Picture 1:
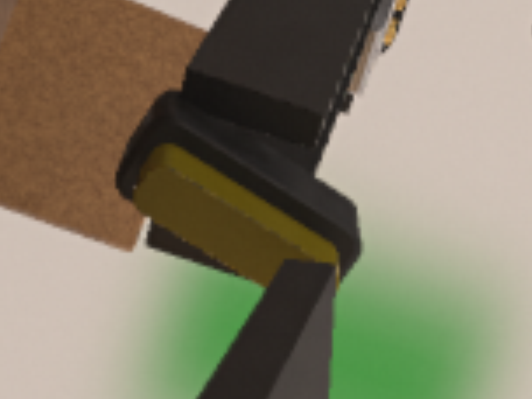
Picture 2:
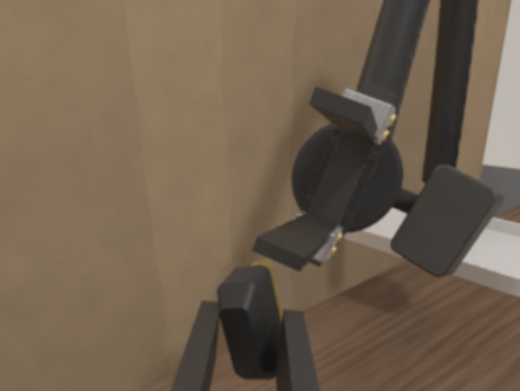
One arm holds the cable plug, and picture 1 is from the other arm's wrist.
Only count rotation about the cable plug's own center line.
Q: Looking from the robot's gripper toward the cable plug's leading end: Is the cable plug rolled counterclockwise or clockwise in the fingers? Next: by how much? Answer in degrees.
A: Counterclockwise, 19 degrees
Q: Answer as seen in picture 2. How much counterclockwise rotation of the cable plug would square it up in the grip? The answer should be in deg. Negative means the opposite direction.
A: -19
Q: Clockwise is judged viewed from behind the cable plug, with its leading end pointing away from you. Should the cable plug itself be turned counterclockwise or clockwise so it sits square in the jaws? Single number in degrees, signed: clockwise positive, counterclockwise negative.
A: +19
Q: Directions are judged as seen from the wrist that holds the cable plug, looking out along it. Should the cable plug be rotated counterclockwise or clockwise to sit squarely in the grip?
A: Clockwise
